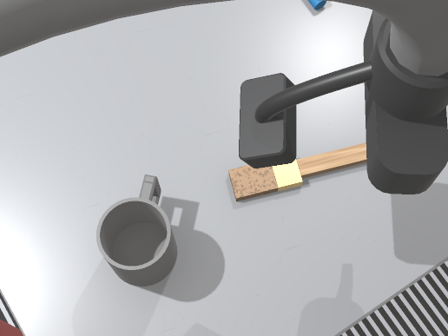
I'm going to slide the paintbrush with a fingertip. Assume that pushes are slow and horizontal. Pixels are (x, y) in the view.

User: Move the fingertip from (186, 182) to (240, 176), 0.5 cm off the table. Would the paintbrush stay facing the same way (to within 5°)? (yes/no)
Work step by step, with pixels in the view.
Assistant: In the view, it goes mostly right.
The center of mass is at (295, 170).
The push's line passes through the center of mass.
Pushing right, through the center of mass, slides it with almost no turn.
Answer: yes
